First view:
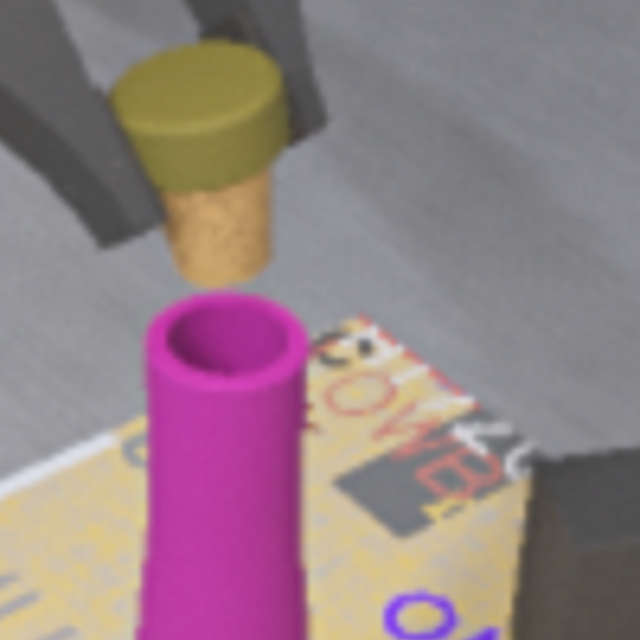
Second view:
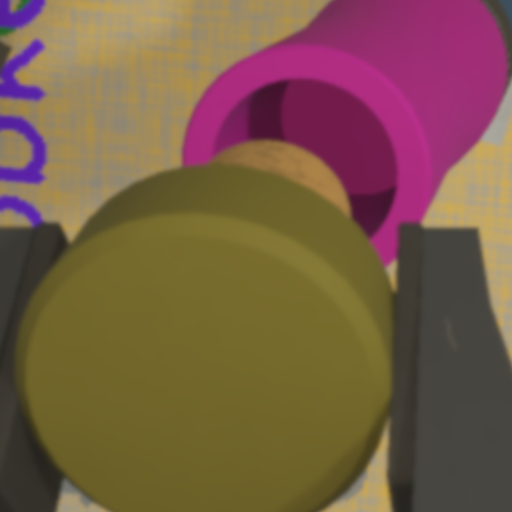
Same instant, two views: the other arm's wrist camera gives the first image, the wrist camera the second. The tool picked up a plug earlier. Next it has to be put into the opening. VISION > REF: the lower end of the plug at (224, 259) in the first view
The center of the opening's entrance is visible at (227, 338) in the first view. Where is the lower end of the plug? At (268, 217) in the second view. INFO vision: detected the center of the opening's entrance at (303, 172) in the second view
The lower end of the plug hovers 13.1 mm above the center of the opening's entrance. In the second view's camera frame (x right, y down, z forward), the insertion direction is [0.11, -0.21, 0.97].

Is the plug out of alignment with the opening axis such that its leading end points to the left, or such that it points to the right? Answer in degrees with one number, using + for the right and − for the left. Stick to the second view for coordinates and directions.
-5
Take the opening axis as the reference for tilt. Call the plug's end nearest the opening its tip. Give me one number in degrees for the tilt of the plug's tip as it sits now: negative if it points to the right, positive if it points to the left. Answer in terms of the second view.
+5°
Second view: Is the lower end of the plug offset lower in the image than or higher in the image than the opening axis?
lower
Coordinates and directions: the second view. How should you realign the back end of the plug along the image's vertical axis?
Tilt it up
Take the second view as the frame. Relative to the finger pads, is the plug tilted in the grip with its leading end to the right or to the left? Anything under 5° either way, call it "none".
none
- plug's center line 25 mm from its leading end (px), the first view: (195, 98)
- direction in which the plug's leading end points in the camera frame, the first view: [0.14, 0.72, 0.68]
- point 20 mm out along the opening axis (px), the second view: (244, 231)
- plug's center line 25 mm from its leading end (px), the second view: (207, 374)
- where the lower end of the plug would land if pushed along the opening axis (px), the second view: (305, 180)
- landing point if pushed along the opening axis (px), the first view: (223, 336)
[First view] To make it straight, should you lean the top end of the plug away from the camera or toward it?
toward
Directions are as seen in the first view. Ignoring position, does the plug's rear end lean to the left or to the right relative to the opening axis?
left
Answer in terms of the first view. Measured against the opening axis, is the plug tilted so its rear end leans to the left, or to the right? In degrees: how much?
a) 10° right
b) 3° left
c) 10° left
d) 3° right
c
